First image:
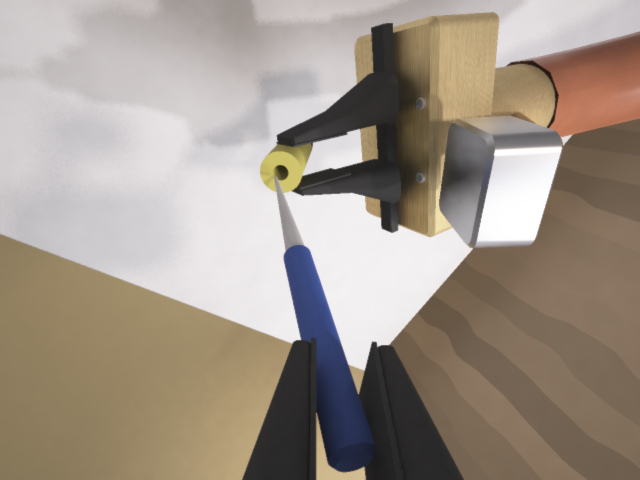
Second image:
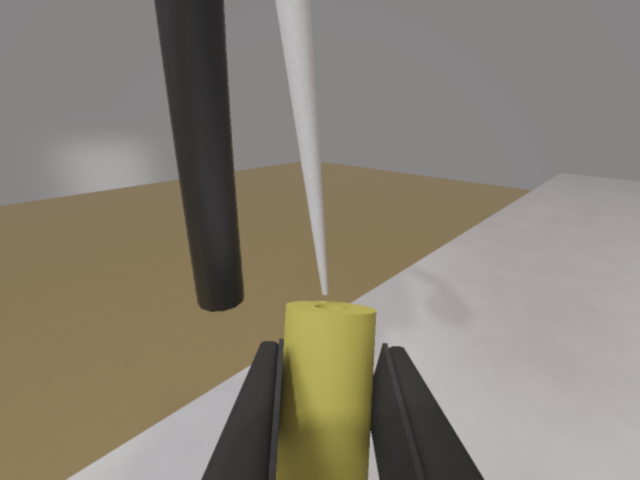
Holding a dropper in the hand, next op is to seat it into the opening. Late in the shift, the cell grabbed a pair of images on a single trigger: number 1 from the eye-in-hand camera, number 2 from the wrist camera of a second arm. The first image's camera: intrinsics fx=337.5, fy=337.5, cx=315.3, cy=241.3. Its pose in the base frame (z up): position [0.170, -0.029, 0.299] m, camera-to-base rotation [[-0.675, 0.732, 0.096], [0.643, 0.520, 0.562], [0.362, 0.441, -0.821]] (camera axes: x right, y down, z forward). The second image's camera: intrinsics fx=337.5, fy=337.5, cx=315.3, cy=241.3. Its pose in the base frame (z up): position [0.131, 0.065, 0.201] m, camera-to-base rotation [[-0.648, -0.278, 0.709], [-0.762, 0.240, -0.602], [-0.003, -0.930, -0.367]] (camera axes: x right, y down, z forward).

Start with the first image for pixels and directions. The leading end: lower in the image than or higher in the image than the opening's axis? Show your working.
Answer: Leading end at (275, 177), opening at (280, 172)
Gap along the axis ≈ 2.3 mm
Pushed straight in, it lands at (276, 175)
Its miss has a component of 3.1 px down in the image
Scale that way ≈ 2.37 px/mm
Offset = 3.1 / 2.37 = 1.3 mm
Final answer: Lower
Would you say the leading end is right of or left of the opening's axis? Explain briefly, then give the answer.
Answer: Leading end at (275, 177), opening at (280, 172)
Gap along the axis ≈ 2.3 mm
Pushed straight in, it lands at (276, 175)
Its miss has a component of 4.4 px left
Scale that way ≈ 2.38 px/mm
Offset = 4.4 / 2.38 = 1.8 mm
Final answer: Left
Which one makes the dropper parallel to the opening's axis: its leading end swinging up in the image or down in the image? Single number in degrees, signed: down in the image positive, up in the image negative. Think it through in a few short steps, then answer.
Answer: Leading end at (275, 177)
50 mm back along its center line: (294, 246)
If it were straight, that would be at (245, 224)
The difference has a component of 24.1 px down in the image
At about 3.17 px/mm, that's 24.1 / 3.17 = 7.6 mm
Its back end leans asin(7.6 / 50) = 9° that way, so its leading end points up in the image
Final answer: 9
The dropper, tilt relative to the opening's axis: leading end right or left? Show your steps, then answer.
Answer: Leading end at (275, 177)
50 mm back along its center line: (294, 246)
If it were straight, that would be at (245, 224)
The difference has a component of 46.3 px right
At about 3.46 px/mm, that's 46.3 / 3.46 = 13.4 mm
Its back end leans asin(13.4 / 50) = 16° that way, so its leading end points left
Final answer: Left
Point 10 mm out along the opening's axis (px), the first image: (276, 179)
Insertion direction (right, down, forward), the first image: [0.06, -0.44, 0.90]
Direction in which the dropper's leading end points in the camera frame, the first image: [-0.21, -0.56, 0.80]
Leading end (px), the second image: (325, 293)
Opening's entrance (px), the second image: (331, 306)
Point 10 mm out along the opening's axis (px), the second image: (333, 256)
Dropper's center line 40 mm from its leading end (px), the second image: (302, 82)
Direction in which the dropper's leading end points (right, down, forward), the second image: [0.11, 0.97, 0.21]
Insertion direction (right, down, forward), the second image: [-0.06, 1.00, -0.05]
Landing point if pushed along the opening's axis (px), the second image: (324, 305)
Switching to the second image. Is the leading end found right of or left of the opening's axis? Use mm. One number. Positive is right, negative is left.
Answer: -1.3
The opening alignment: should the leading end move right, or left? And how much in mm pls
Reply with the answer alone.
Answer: Right, 1.3 mm
